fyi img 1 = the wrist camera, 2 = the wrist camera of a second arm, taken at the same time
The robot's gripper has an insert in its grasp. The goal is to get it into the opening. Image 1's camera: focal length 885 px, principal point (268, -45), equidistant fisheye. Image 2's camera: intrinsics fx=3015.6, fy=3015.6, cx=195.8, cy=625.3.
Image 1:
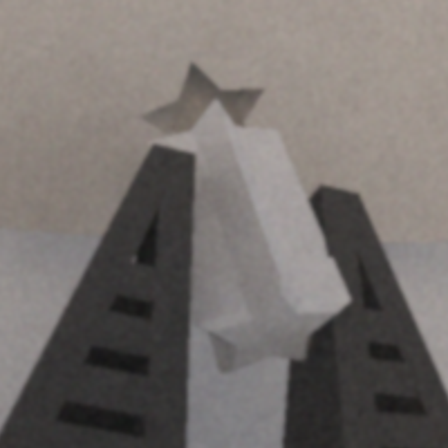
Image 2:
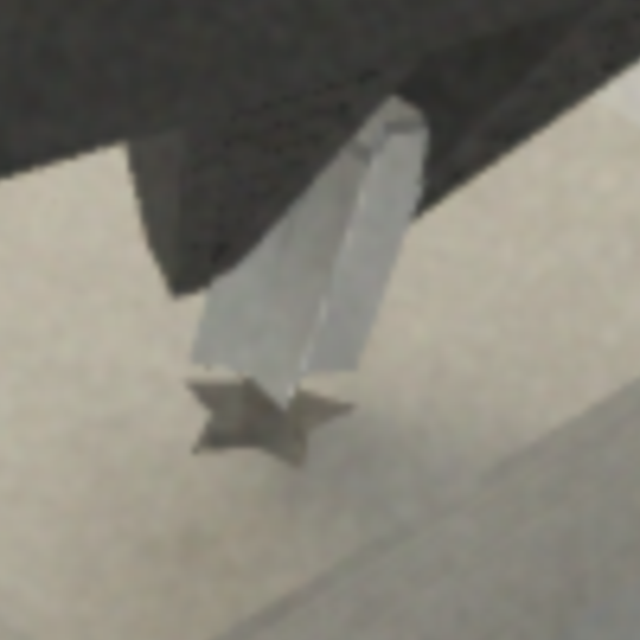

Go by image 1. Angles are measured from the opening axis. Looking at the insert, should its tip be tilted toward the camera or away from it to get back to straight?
away

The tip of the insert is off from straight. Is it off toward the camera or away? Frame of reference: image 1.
toward

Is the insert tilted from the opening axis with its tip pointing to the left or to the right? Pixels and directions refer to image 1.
left

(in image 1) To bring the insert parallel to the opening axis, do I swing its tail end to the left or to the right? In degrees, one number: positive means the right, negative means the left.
-5

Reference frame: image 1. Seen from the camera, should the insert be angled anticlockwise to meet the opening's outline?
Yes

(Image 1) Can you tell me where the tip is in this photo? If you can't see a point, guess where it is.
(210, 147)

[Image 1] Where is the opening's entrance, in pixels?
(206, 120)

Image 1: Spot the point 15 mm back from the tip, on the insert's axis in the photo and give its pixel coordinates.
(240, 238)

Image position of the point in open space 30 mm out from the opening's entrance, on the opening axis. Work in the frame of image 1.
(233, 268)

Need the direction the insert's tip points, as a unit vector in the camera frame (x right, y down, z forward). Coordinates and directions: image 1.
[-0.26, -0.47, 0.85]

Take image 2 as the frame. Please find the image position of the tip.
(265, 353)

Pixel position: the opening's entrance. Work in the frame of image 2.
(263, 412)

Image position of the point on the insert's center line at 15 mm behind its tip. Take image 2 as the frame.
(308, 221)

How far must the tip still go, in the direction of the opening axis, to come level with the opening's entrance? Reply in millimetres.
6.8 mm

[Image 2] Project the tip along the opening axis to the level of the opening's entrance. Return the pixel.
(262, 412)

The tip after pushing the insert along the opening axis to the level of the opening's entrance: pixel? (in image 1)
(205, 120)

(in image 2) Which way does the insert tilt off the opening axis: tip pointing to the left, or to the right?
left

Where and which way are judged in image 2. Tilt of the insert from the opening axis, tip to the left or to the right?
left
